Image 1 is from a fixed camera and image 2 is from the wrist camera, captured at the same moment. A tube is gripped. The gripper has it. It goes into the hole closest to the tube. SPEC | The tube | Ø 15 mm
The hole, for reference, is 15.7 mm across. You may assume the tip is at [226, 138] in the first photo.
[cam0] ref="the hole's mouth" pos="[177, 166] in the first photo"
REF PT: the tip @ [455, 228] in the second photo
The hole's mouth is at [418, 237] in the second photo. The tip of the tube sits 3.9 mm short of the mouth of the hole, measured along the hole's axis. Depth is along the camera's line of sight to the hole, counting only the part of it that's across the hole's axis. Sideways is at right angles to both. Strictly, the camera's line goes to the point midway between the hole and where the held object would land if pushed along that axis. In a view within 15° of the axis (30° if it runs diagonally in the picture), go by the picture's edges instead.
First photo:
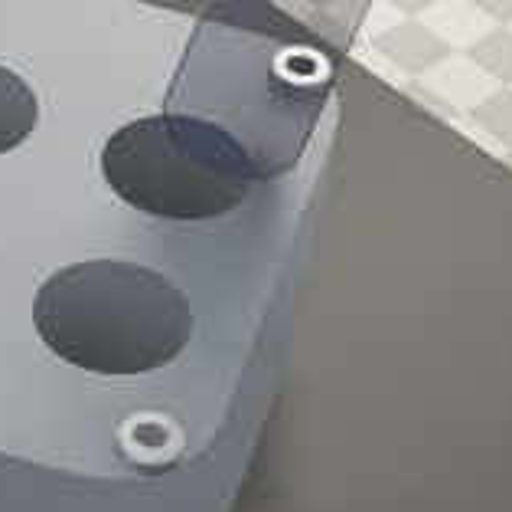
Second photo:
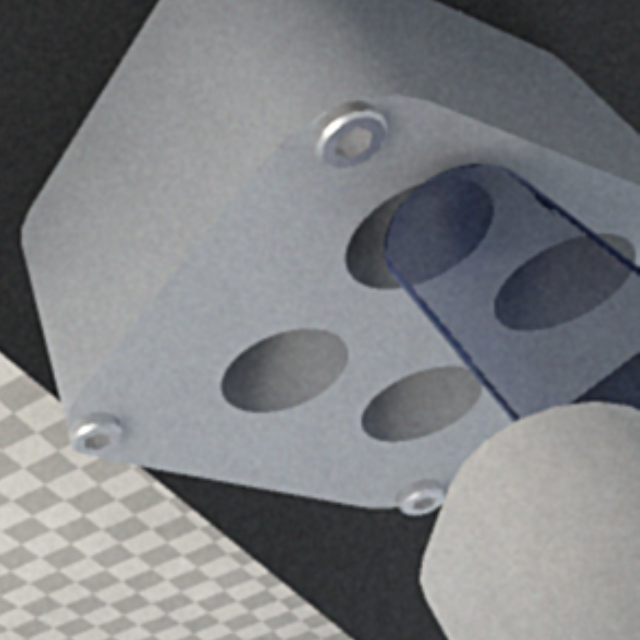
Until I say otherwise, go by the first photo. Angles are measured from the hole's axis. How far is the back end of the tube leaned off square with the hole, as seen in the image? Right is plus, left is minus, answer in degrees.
13°
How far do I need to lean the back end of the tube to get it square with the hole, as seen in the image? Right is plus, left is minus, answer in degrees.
-13°
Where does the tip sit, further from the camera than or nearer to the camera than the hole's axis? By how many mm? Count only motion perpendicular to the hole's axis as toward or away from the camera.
further, 0.8 mm
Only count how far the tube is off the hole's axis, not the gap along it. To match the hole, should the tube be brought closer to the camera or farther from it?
Closer
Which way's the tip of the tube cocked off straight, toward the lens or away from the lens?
Toward
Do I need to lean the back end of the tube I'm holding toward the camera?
Yes.
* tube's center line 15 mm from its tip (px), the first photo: [282, 13]
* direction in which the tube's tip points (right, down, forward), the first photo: [-0.30, 0.67, 0.68]
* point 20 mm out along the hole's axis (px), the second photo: [515, 378]
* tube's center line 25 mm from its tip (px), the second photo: [599, 368]
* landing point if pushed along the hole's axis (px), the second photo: [437, 204]
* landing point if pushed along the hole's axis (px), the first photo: [221, 168]
